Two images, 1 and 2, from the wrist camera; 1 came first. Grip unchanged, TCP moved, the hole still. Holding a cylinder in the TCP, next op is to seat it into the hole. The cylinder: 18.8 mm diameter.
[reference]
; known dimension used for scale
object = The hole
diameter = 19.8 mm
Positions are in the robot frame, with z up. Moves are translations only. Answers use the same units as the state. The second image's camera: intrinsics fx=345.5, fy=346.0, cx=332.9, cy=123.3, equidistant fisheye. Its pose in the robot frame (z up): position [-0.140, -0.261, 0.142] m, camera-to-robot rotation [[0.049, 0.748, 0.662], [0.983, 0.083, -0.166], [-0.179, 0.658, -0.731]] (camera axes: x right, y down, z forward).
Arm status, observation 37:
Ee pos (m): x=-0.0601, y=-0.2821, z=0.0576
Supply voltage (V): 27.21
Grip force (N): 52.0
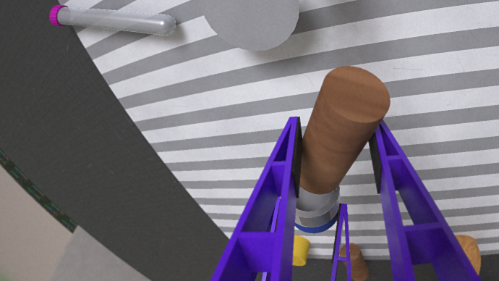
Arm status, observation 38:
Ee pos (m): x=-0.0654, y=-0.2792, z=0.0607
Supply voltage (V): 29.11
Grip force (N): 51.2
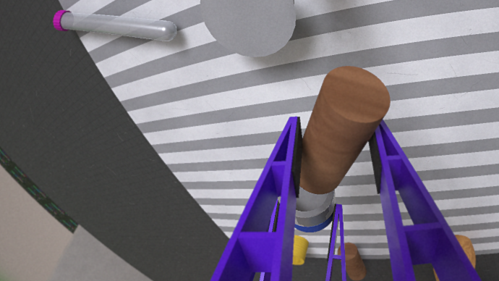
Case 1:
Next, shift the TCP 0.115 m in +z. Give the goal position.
x=-0.0654, y=-0.2792, z=0.1757
